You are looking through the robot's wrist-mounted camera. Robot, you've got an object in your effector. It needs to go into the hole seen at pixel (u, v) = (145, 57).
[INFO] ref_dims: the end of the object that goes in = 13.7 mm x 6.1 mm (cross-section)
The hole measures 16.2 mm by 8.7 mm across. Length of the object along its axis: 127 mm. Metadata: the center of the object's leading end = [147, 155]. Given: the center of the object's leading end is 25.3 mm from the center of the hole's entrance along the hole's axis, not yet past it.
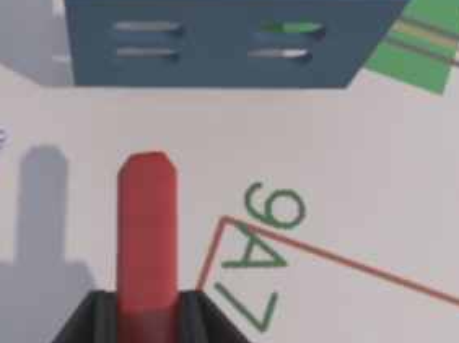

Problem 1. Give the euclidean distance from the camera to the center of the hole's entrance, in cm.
18.1 cm

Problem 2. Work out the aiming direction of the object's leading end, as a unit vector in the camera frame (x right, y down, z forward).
[0.00, -0.99, 0.16]

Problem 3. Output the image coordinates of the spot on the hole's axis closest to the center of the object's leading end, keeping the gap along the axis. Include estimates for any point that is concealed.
[145, 163]

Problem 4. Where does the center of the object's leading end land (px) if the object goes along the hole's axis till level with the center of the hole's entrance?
[146, 46]

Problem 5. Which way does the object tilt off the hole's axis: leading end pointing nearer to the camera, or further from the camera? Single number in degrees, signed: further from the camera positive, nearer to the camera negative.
2.1

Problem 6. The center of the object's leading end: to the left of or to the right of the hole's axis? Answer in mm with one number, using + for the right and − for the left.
0.3

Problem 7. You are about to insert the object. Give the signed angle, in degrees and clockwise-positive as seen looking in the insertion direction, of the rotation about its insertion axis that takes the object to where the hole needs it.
+20.6°

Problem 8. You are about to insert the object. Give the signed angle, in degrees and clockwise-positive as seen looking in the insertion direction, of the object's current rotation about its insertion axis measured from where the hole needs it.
-20.6°

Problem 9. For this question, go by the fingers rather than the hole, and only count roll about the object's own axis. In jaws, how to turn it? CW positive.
+20.6°

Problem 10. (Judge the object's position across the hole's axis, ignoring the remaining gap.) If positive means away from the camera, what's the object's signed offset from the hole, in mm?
-5.4 mm

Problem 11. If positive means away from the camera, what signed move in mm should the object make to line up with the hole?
+5.4 mm
